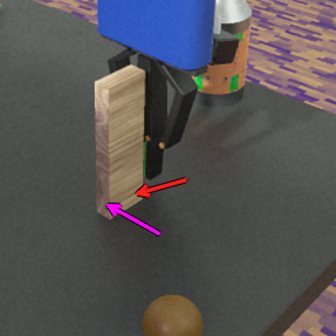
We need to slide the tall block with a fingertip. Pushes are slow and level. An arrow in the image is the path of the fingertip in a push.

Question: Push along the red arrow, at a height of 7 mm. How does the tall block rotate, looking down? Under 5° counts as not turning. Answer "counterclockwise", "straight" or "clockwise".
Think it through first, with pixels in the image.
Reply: The push goes from (185, 180) to (138, 193).
In the image, it goes mostly left.
The center of mass is at (120, 144). Projected to the push's height, it's at (119, 198).
The push's line passes through the center of mass.
Pushing left, through the center of mass, slides it with almost no turn.
Answer: straight
